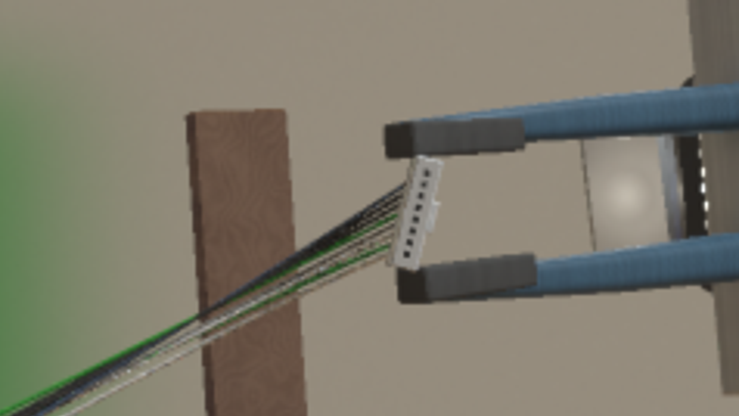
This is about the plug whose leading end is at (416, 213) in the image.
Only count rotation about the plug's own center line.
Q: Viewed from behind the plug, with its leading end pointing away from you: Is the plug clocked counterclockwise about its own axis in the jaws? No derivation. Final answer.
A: yes

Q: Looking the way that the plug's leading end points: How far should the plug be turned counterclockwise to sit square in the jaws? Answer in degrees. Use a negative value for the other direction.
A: -19

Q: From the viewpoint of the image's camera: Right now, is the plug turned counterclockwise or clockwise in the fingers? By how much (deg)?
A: 19° clockwise
